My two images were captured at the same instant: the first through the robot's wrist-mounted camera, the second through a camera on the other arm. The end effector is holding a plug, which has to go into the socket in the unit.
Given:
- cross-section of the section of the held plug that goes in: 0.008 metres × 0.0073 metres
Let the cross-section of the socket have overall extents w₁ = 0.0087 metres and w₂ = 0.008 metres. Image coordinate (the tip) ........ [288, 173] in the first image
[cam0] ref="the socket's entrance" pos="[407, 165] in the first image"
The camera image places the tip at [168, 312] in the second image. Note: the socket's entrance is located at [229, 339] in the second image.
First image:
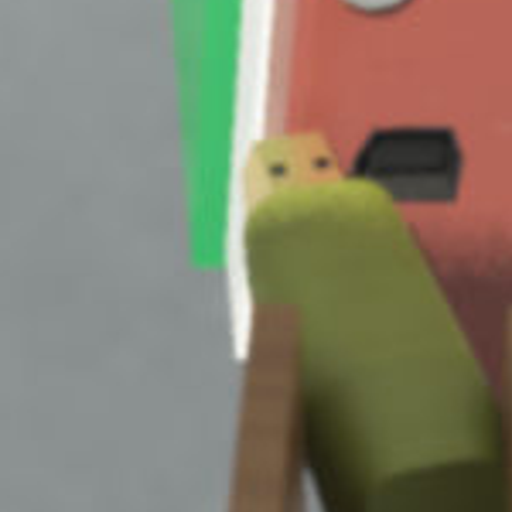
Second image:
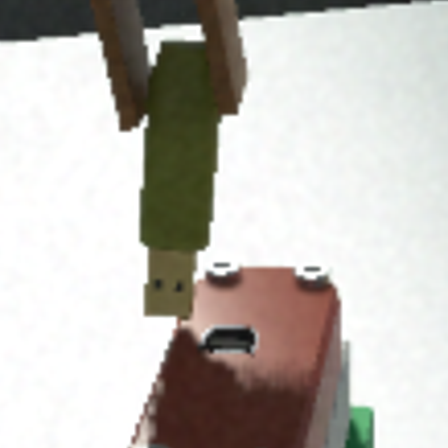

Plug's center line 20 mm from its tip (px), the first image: [343, 302]
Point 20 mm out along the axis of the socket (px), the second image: [223, 233]
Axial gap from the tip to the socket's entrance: 3.2 mm
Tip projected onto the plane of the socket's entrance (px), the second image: [170, 328]
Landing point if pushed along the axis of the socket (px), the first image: [285, 147]
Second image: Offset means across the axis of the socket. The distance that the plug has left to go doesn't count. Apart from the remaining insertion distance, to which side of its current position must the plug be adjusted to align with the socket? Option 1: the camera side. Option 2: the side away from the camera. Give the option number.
1
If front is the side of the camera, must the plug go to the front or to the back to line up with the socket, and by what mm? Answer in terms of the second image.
To the front, 4.7 mm.
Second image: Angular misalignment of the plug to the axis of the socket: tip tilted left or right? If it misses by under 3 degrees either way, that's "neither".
Left
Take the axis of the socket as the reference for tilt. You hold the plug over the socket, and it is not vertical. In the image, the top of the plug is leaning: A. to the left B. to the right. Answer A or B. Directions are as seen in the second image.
B
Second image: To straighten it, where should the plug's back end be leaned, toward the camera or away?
It should be leaned toward the camera.
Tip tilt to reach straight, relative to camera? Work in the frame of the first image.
14.3° toward the camera.
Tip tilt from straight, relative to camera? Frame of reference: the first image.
14.3° away from the camera.
